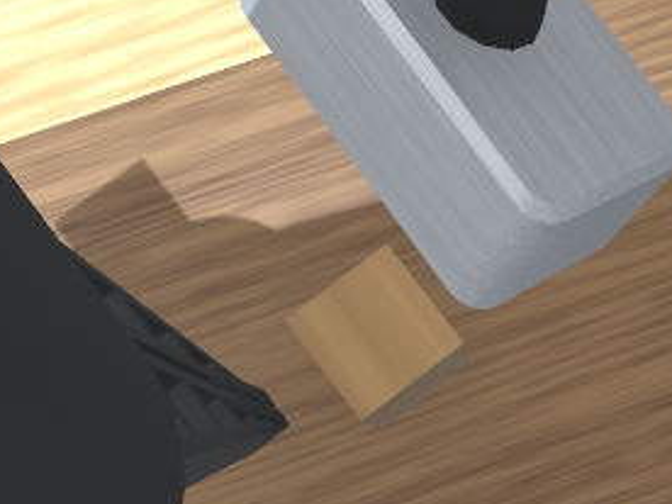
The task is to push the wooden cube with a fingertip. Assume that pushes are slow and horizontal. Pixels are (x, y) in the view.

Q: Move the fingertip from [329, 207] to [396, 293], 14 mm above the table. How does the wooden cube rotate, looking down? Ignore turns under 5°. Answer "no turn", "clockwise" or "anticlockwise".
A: clockwise
